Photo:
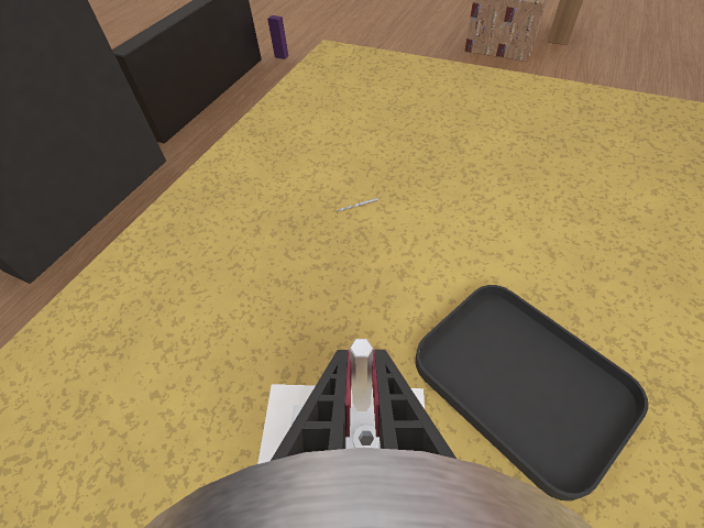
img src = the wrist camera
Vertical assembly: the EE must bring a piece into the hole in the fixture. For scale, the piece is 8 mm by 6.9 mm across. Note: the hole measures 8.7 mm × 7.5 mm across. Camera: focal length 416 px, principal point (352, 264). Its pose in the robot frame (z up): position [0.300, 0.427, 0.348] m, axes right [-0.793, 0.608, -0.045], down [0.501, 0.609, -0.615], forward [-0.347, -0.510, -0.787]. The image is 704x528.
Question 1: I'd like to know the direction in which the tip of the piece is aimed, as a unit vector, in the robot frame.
[0.01, -0.02, -1.00]
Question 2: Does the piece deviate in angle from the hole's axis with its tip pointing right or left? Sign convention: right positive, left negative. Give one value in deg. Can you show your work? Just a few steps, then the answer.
Tip at (362, 403)
50 mm back along its center line: (361, 353)
If it were straight, that would be at (358, 352)
The difference has a component of 3.0 px right
At about 2.92 px/mm, that's 3.0 / 2.92 = 1.0 mm
Its rear end leans asin(1.0 / 50) = 1° that way, so its tip points left
Final answer: -1
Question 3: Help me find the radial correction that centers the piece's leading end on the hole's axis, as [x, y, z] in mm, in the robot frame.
[-0.7, 0.5, 0.0]
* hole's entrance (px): (366, 438)
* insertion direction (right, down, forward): [0.04, 0.61, 0.79]
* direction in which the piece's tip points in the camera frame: [0.02, 0.61, 0.79]
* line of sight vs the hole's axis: 15 degrees
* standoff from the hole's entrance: 52.5 mm
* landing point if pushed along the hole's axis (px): (364, 438)
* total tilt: 1 degree
